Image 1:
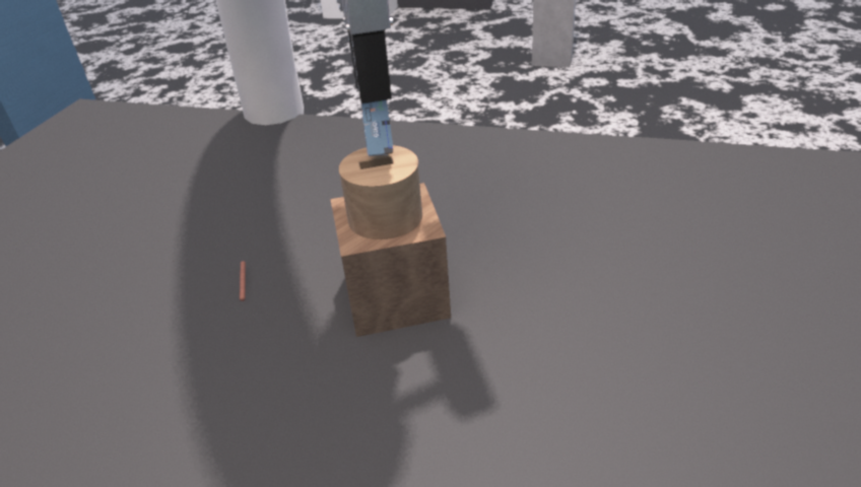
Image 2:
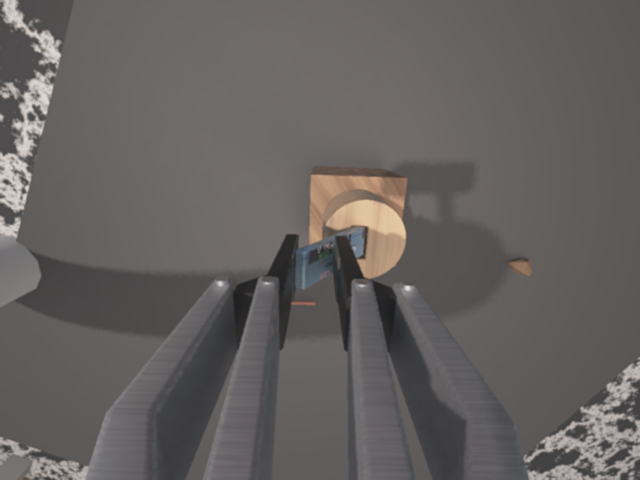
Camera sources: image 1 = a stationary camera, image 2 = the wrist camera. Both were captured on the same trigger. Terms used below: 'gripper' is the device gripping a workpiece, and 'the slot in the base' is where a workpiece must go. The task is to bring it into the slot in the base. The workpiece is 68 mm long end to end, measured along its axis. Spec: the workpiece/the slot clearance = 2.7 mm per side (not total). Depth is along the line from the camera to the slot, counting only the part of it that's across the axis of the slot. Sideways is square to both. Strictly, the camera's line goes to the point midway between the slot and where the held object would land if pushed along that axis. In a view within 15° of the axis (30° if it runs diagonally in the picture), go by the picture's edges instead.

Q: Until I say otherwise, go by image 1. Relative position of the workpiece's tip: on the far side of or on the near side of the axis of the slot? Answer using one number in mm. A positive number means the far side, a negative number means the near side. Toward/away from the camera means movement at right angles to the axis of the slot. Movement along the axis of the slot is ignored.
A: 0.3
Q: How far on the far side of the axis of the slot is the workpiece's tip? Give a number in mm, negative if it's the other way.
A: 0.3
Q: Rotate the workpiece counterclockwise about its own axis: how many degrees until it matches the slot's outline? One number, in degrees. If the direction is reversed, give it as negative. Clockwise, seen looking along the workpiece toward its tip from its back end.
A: 0
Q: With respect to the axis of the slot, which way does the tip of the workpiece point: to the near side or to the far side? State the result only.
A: near side
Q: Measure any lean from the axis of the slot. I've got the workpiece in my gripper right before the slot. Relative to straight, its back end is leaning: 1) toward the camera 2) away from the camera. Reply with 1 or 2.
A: 2
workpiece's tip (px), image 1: (380,155)
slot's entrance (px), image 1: (375,162)
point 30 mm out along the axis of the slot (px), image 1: (370,125)
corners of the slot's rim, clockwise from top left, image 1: (358,161), (390,156), (393,163), (360,169)
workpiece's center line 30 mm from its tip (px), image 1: (375,113)
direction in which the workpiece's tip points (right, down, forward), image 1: [0.12, 0.99, 0.07]
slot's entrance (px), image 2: (358,243)
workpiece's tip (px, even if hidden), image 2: (360,240)
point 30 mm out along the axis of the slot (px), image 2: (365,260)
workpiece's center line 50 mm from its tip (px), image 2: (319,260)
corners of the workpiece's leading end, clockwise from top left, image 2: (358,227), (364,228), (362,252), (356,251)
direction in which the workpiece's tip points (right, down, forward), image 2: [0.54, -0.21, 0.82]
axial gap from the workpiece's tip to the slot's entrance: 5.5 mm
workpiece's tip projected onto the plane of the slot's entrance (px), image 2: (359,237)
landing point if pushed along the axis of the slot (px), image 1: (381,161)
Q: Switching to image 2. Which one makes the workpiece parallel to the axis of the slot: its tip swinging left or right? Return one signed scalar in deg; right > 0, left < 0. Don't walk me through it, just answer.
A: -28
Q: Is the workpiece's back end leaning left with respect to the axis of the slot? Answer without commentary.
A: yes
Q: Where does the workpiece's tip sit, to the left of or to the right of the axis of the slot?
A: right
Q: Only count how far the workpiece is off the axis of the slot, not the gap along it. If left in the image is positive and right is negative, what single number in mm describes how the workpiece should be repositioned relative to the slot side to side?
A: +1.8 mm
